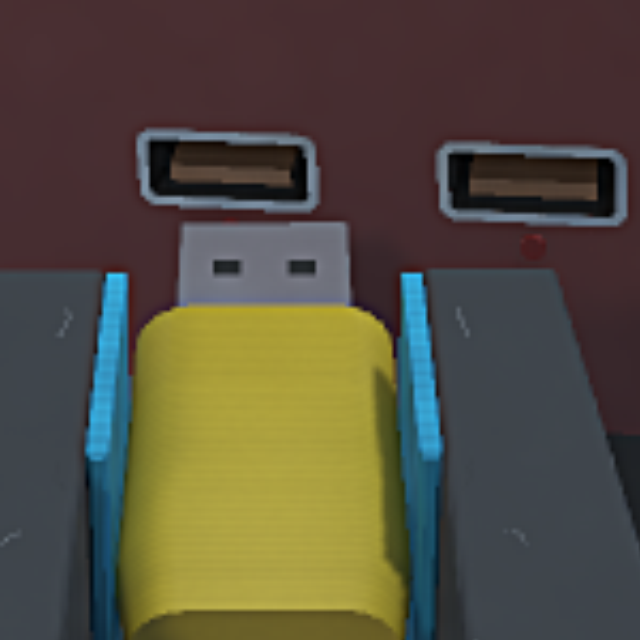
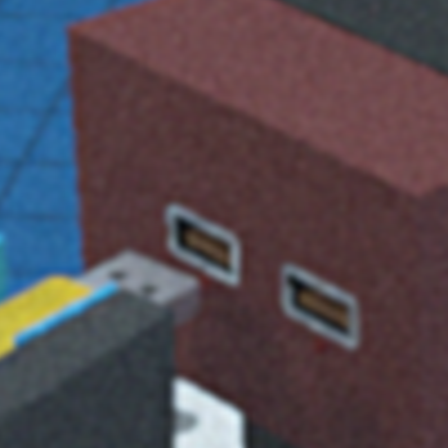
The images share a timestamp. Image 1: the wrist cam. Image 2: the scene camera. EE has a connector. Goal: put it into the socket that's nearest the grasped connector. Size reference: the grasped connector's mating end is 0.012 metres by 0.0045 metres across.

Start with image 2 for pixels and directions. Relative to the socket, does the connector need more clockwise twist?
No.
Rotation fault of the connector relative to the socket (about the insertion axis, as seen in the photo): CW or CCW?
CW
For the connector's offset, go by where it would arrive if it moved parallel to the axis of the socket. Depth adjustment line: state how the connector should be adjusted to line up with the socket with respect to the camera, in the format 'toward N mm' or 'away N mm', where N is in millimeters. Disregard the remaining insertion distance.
away 3.9 mm
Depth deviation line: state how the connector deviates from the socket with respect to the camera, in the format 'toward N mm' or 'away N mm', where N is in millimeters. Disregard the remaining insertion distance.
toward 3.9 mm
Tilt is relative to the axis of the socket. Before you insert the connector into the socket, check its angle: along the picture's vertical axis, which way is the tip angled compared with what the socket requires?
Up
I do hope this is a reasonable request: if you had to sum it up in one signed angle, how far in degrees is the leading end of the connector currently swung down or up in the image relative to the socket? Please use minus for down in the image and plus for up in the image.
+7°
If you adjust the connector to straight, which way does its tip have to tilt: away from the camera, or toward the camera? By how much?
Toward the camera, 9 degrees
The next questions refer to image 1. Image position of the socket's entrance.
[227, 170]
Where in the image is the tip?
[264, 247]
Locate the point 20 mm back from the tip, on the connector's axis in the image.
[264, 430]
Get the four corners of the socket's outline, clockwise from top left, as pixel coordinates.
[146, 137], [305, 144], [309, 203], [151, 195]
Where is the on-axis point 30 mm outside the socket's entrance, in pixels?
[131, 418]
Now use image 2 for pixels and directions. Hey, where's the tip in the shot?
[164, 281]
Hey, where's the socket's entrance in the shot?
[203, 244]
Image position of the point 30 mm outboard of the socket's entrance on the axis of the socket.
[7, 316]
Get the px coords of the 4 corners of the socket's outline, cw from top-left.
[172, 210], [233, 241], [234, 278], [174, 246]
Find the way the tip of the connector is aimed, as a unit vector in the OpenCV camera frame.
[0.65, -0.45, 0.62]
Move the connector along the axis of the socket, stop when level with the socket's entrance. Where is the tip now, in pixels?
[226, 258]
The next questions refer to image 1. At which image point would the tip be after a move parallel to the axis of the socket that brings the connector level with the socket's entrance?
[288, 177]
